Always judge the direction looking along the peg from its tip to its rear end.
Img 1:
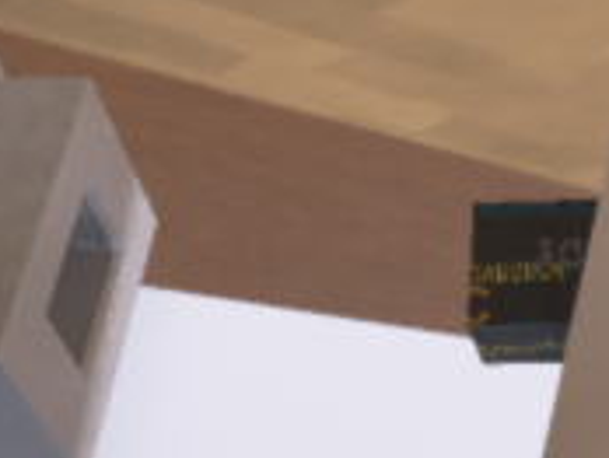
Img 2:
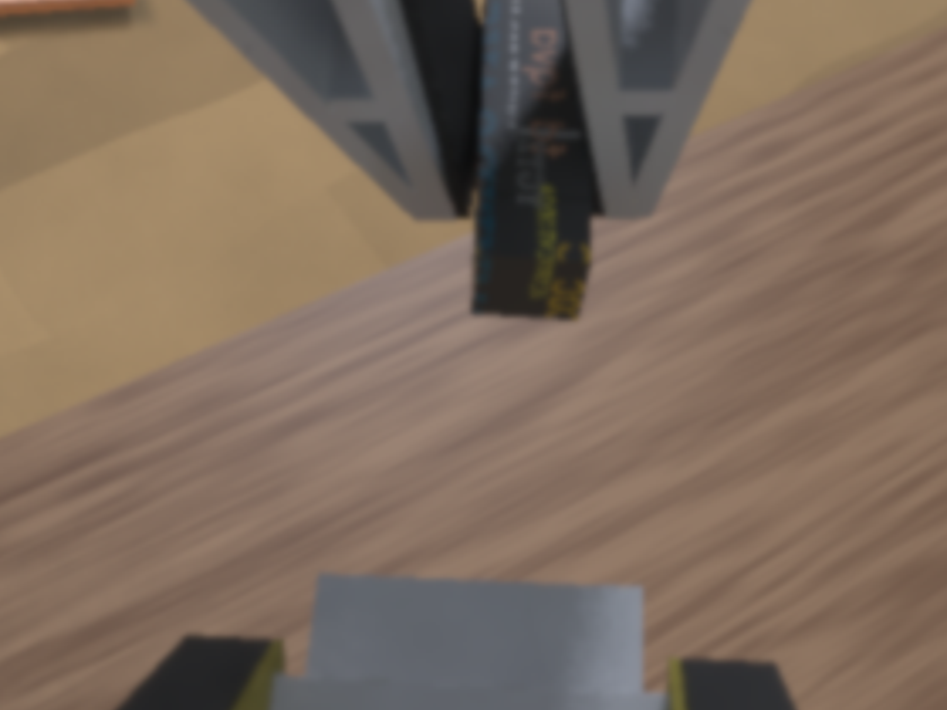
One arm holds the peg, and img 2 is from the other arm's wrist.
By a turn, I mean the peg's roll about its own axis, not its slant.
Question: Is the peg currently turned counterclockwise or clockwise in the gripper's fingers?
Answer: clockwise
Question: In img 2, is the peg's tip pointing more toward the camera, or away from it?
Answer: toward
